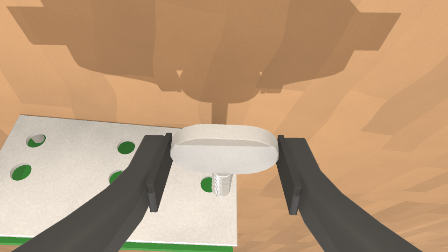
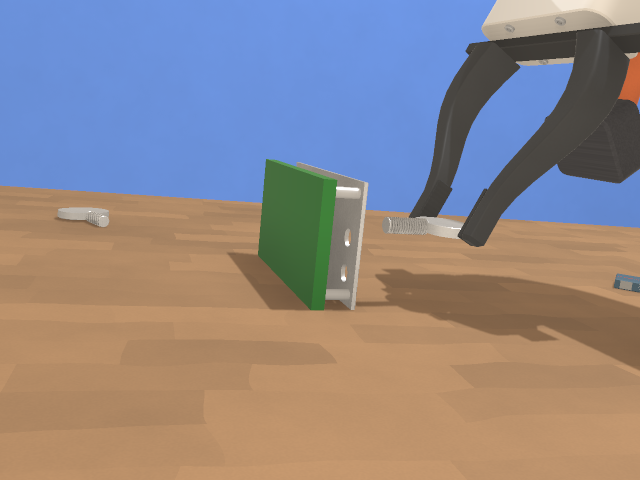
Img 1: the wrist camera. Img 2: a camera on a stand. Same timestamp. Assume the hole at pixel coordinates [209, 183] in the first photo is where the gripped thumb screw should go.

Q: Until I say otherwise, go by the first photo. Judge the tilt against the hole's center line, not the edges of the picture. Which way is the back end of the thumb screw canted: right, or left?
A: It's canted left.

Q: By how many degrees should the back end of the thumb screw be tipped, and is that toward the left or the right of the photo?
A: 4.8°, toward the right.

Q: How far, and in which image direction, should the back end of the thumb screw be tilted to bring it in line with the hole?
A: 4.8° to the right

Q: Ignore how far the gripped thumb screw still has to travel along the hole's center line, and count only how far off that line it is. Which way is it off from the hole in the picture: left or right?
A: Right

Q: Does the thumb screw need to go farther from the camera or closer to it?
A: Farther from the camera, by 6.2 mm.

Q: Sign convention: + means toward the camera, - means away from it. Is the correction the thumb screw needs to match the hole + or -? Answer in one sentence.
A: The correction is -.

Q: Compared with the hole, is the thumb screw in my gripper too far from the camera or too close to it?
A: It's too close to the camera.
